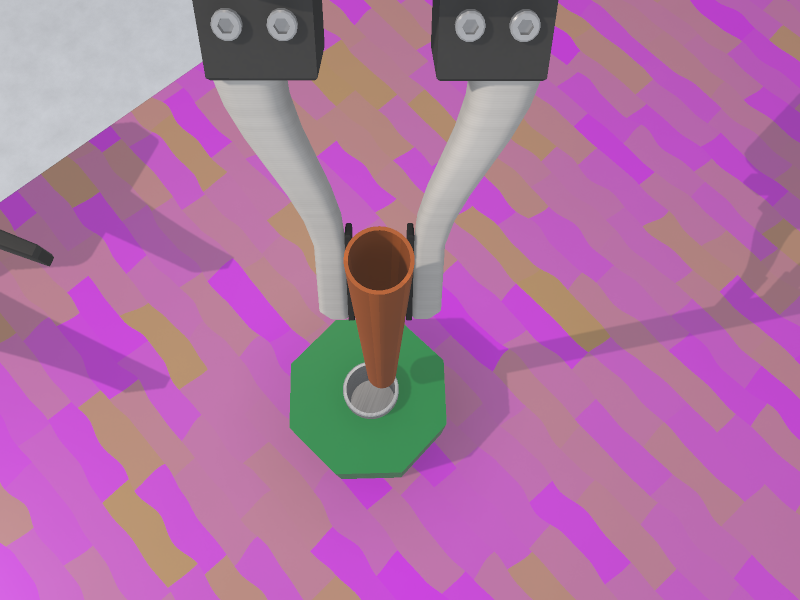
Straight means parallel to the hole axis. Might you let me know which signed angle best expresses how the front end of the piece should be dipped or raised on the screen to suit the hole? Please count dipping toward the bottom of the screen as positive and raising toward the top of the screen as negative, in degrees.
+6°
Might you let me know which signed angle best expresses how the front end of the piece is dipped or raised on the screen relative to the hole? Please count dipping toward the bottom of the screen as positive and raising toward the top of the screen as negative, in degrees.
-6°
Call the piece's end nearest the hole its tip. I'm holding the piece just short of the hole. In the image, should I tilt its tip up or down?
Down
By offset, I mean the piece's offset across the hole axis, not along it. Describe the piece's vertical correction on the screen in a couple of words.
Move it down
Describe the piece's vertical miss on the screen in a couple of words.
Too far up
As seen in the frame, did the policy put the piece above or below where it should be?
Above
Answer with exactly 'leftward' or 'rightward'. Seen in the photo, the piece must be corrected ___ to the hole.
leftward
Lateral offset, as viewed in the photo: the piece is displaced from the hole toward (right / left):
Right
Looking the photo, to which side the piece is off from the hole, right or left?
Right
